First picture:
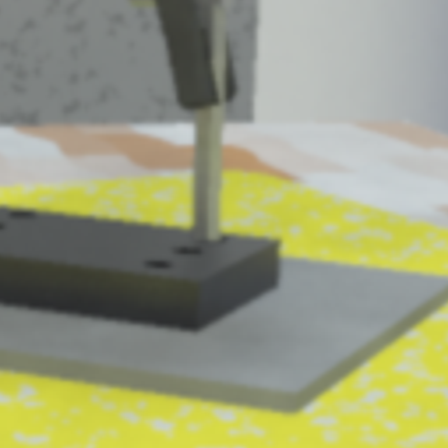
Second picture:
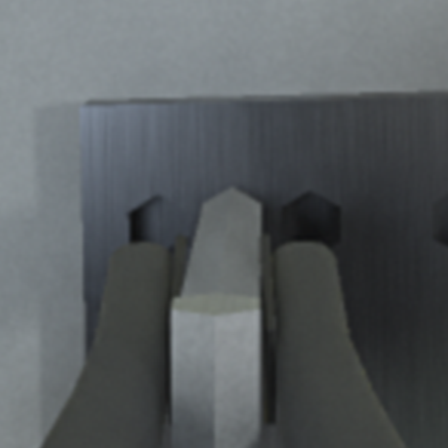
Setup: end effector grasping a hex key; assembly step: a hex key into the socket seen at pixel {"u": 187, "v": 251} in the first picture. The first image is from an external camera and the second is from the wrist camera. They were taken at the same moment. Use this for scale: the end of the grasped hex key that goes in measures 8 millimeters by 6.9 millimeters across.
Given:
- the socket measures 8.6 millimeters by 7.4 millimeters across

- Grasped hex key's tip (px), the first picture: (205, 239)
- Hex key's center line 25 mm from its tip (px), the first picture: (208, 142)
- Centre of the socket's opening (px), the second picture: (310, 224)
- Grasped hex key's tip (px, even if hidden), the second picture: (231, 219)
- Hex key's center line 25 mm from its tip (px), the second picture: (227, 260)
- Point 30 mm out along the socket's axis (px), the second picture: (328, 266)
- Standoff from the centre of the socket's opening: 1.4 mm
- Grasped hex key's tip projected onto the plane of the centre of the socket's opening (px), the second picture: (231, 217)
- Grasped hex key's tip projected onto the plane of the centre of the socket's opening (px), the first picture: (205, 244)

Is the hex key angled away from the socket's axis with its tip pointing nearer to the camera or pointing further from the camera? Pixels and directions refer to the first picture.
Nearer

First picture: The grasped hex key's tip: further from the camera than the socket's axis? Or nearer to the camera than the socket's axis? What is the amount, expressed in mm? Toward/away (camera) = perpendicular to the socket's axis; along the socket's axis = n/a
8.7 mm further

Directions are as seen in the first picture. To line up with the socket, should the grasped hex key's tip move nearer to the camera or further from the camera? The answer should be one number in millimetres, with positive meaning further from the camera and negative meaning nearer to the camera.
-8.7

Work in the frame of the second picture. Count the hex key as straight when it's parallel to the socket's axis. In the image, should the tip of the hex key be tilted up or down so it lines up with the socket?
down

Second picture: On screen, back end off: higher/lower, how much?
Lower, 2°
